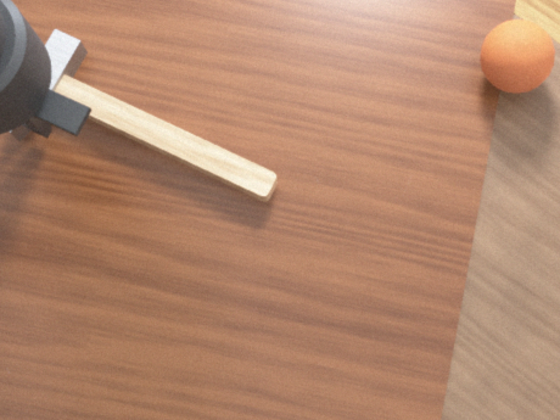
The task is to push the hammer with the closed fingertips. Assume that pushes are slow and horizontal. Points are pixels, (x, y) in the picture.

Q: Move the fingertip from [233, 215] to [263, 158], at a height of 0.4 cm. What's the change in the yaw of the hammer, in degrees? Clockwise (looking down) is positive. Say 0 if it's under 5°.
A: -11
